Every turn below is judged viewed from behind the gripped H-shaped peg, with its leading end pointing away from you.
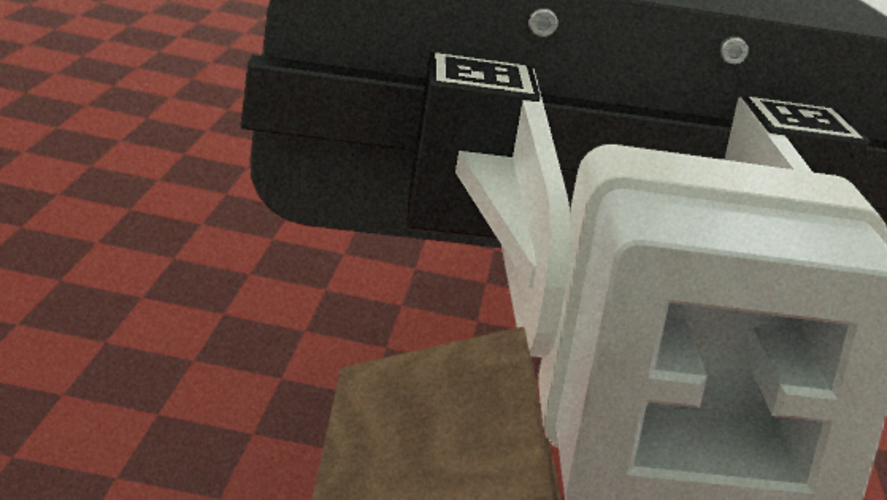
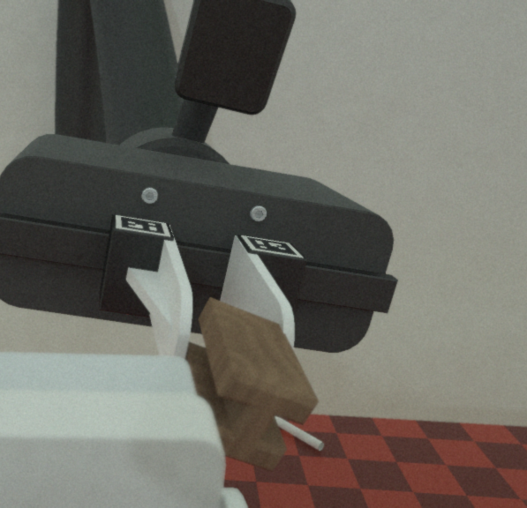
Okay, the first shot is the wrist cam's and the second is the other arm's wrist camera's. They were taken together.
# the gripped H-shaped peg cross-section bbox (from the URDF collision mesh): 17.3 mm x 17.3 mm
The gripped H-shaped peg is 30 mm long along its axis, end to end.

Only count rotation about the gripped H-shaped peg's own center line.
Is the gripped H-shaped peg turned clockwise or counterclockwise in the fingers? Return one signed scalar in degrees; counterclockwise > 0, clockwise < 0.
14
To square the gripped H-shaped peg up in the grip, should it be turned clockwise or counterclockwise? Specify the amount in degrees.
14° clockwise
